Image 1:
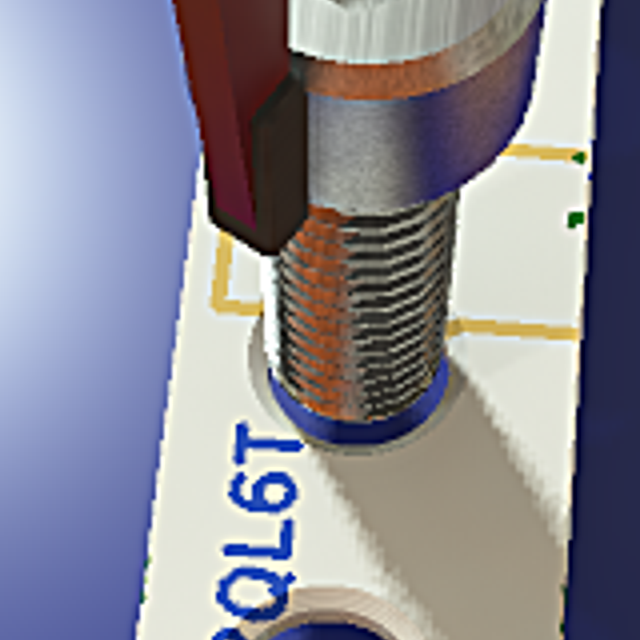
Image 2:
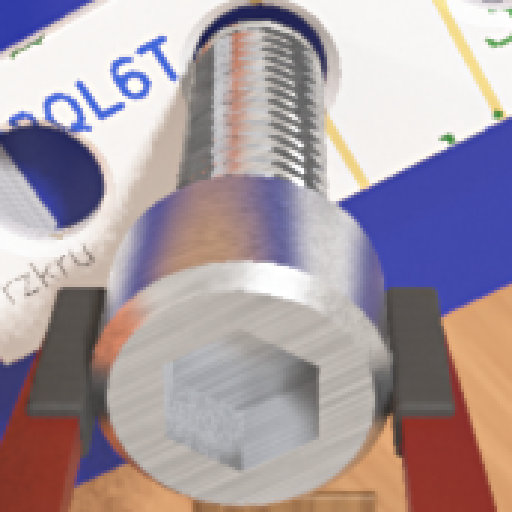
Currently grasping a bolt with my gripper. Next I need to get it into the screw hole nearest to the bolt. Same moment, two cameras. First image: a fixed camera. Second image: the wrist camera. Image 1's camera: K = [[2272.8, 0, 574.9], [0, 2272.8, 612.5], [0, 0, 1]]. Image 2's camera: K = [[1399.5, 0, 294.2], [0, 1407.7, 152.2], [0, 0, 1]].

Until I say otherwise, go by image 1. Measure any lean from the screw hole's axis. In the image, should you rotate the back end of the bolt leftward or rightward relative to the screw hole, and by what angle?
Leftward, 2°
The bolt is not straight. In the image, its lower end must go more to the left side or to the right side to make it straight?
right
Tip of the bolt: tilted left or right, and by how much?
Left by 2°
